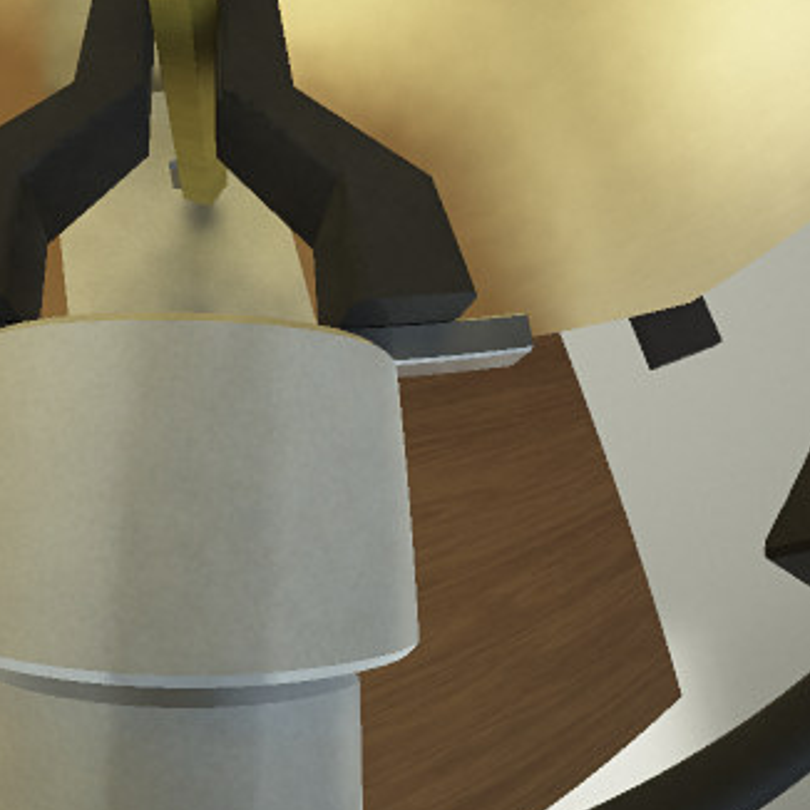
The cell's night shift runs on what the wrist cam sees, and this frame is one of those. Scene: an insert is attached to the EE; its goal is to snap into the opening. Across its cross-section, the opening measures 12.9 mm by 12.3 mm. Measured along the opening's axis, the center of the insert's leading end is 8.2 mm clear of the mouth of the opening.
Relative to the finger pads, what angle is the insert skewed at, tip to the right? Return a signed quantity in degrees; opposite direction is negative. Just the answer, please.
5
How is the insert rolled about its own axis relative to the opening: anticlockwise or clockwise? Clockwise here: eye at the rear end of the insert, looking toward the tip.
clockwise
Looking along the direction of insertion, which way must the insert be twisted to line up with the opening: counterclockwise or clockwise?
counterclockwise
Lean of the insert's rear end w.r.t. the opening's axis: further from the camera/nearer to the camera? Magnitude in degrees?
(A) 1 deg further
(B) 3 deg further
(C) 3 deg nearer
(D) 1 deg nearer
C
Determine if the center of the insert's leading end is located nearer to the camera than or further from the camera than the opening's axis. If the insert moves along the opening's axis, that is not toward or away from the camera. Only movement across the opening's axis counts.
nearer
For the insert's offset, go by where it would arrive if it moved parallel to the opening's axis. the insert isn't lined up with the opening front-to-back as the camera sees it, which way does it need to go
back, away from the camera
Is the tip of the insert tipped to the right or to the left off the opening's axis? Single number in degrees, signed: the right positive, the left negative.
4
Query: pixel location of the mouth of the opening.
(191, 172)
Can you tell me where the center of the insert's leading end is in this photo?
(203, 186)
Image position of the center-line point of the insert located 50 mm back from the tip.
(190, 82)
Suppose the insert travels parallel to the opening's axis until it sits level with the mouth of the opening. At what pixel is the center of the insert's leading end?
(202, 200)
